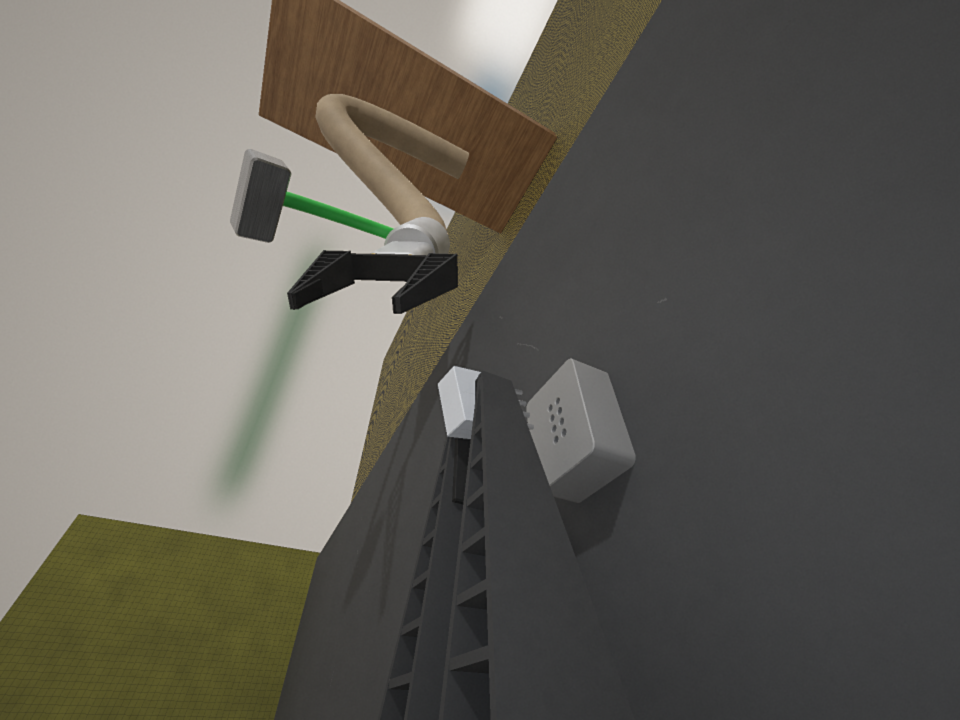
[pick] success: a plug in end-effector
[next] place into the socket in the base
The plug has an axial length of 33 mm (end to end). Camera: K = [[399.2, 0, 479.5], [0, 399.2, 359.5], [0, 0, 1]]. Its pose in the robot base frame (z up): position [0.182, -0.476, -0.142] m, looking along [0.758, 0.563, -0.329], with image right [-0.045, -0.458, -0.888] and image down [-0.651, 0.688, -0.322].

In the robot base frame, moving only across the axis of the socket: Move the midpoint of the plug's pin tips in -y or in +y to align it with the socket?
-y

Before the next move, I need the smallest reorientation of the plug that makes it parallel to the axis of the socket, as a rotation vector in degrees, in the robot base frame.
[-5, 15, 0]

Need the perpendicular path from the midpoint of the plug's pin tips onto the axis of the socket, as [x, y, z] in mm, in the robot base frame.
[-1.5, -3.3, 0.0]

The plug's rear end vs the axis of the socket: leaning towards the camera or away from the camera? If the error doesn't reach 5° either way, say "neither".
towards

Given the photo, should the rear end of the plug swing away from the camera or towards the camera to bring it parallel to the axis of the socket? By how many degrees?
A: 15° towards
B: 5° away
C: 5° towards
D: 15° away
D

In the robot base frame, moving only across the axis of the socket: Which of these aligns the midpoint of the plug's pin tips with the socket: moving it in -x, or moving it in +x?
-x

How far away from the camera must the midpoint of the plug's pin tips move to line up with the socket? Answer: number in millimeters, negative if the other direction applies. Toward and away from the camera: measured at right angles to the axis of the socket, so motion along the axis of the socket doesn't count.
-3

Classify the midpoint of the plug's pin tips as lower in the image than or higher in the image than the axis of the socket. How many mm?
1 mm lower

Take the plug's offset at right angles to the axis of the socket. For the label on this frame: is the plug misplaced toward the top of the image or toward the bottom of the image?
Bottom

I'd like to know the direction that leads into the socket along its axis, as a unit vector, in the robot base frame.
[0.00, 0.00, -1.00]
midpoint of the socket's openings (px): [556, 420]
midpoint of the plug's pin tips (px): [522, 412]
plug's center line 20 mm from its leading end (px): [480, 405]
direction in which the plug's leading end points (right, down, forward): [0.80, 0.20, 0.56]
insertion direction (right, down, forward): [0.89, 0.32, 0.33]
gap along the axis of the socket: 13 mm
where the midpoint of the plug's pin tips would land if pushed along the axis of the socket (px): [551, 422]
